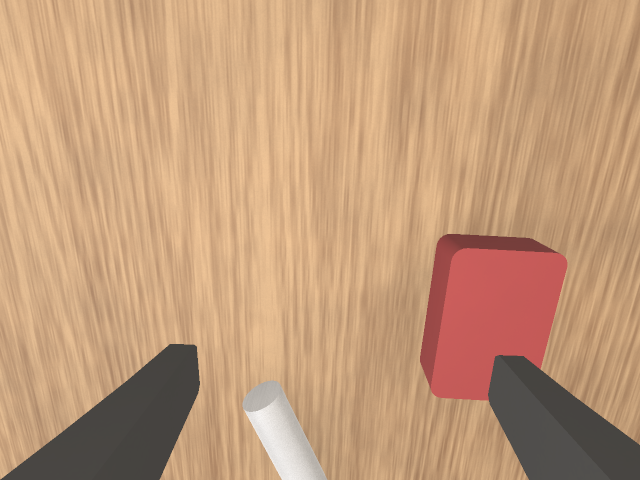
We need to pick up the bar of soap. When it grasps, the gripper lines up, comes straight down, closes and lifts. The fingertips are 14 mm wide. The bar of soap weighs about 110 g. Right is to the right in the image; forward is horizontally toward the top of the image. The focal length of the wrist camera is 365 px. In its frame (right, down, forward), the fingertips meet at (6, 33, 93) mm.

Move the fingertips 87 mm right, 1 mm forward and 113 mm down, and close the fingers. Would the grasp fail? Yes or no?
No

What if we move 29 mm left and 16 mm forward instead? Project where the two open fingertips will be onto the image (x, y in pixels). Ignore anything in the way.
(77, 307) and (381, 317)

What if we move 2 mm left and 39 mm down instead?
(231, 298) and (440, 304)

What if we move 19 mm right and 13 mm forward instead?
(270, 321) and (578, 331)
